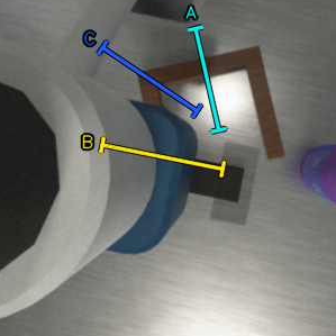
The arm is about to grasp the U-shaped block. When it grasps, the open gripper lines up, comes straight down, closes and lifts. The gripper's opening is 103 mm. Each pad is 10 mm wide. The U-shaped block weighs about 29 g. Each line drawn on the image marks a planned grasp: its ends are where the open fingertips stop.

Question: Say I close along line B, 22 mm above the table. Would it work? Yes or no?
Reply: No
